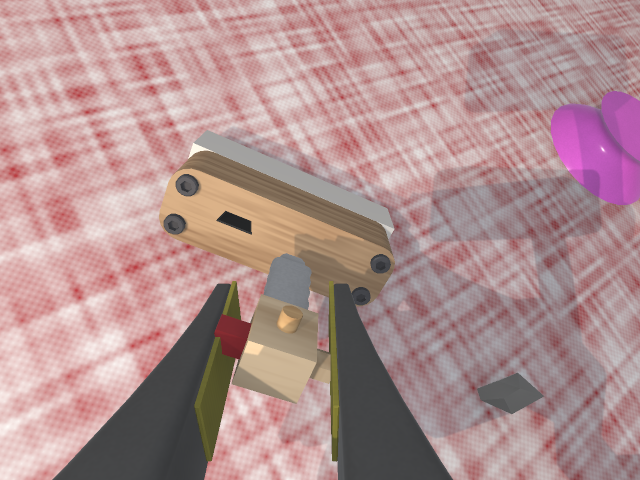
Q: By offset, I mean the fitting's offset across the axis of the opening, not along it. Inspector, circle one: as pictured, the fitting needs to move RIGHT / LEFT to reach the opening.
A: Left

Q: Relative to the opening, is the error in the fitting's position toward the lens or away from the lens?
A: Away from the lens

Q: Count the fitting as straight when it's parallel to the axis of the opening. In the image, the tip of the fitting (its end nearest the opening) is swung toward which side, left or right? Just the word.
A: right

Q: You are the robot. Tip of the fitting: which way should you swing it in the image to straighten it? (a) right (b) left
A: b

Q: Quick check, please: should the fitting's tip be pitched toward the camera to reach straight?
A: Yes

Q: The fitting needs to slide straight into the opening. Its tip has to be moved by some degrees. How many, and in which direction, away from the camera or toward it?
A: 3.3 degrees, toward the camera.

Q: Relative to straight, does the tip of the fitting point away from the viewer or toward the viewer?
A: away
